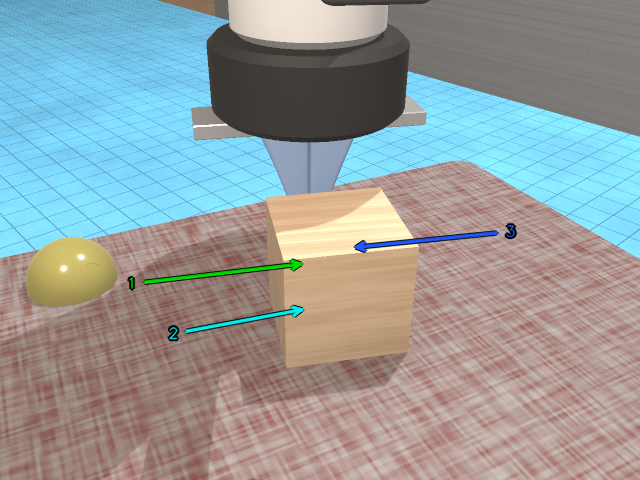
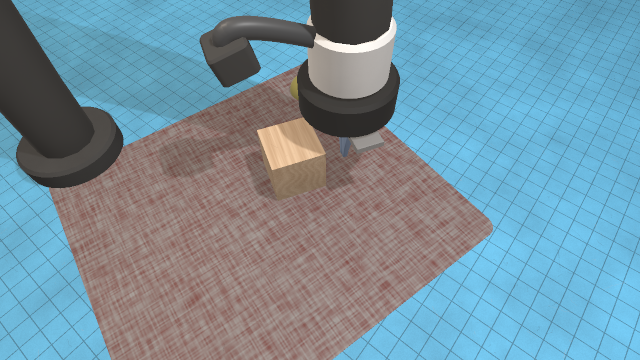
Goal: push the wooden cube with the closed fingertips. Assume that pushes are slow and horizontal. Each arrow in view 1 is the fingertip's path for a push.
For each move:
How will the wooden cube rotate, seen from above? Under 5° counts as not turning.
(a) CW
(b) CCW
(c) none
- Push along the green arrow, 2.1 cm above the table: a
